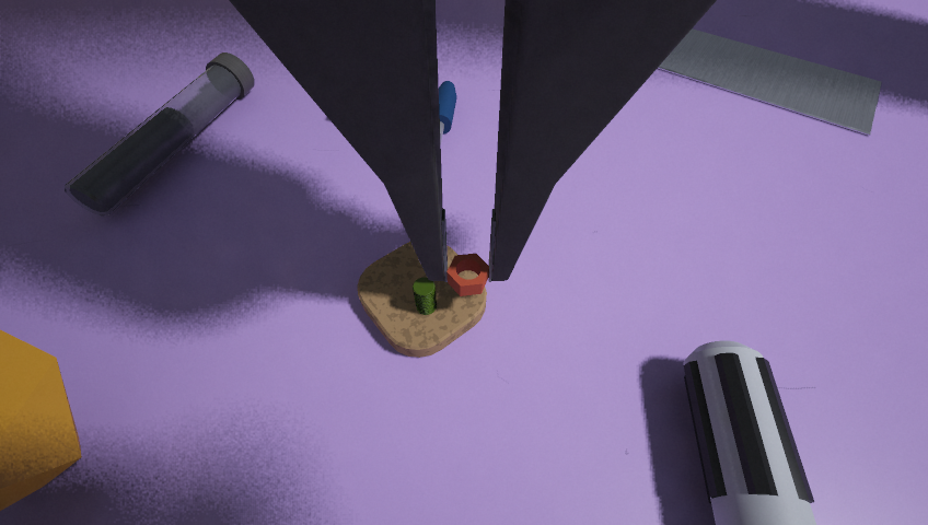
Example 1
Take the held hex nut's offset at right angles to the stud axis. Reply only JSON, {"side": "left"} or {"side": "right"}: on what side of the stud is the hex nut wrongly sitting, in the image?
{"side": "right"}

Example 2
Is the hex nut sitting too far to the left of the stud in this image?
No

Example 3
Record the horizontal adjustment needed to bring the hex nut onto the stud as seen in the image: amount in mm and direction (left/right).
11.7 mm left

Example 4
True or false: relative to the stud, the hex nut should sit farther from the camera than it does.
False

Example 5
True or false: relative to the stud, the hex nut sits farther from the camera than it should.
True

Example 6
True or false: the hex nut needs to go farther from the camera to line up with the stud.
False
